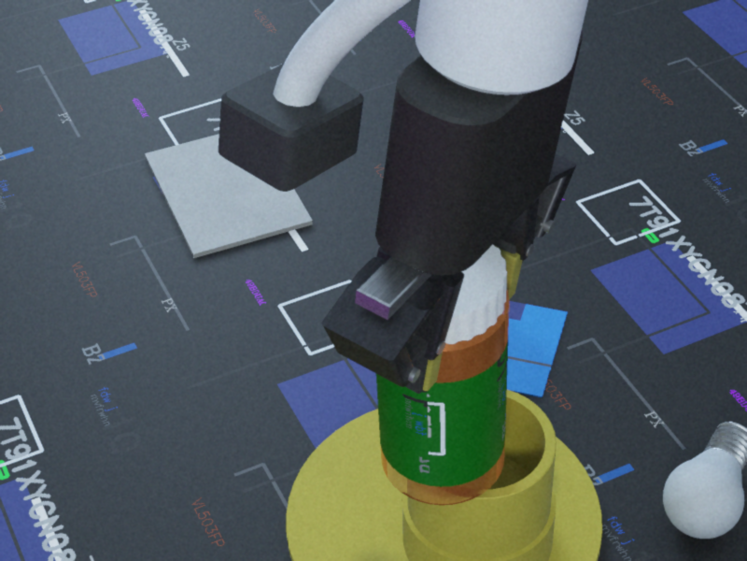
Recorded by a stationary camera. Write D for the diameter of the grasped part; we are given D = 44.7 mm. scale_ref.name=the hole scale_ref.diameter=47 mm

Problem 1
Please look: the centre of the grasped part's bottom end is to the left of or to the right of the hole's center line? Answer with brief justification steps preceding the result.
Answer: Leading end at (442, 458), hole at (481, 439)
Gap along the axis ≈ 0.9 mm
Pushed straight in, it lands at (442, 460)
Its miss has a component of 38.2 px to the left
Scale that way ≈ 2.74 px/mm
Offset = 38.2 / 2.74 = 13.9 mm
Answer: Left
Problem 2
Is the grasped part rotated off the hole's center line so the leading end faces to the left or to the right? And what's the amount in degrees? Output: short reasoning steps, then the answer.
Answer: Leading end at (442, 458)
50 mm back along its center line: (441, 367)
If it were straight, that would be at (444, 363)
The difference has a component of 2.5 px to the left
At about 2.94 px/mm, that's 2.5 / 2.94 = 0.9 mm
Its rear end leans asin(0.9 / 50) = 1° that way, so its leading end points to the right
Answer: 1° right
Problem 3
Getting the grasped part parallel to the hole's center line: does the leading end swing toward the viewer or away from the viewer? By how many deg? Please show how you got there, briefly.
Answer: Leading end at (442, 458)
50 mm back along its center line: (441, 367)
If it were straight, that would be at (444, 363)
The difference has a component of 3.6 px toward the viewer
At about 2.14 px/mm, that's 3.6 / 2.14 = 1.7 mm
Its rear end leans asin(1.7 / 50) = 2° that way, so its leading end points away from the viewer
Answer: 2° toward
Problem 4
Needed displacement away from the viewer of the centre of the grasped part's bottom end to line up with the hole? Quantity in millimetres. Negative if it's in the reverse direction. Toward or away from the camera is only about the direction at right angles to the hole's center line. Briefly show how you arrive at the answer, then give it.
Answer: Leading end at (442, 458), hole at (481, 439)
Gap along the axis ≈ 0.9 mm
Pushed straight in, it lands at (442, 460)
Its miss has a component of 21.9 px toward the viewer
Scale that way ≈ 2.1 px/mm
Offset = 21.9 / 2.1 = 10.4 mm
Answer: 10.4
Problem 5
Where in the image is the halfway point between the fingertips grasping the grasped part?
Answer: (441, 324)
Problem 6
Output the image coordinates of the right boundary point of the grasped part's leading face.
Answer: (498, 459)
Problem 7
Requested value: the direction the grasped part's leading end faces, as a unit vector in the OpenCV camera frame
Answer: [0.04, 0.70, 0.71]
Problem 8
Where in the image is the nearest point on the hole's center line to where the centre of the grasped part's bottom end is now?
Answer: (481, 437)
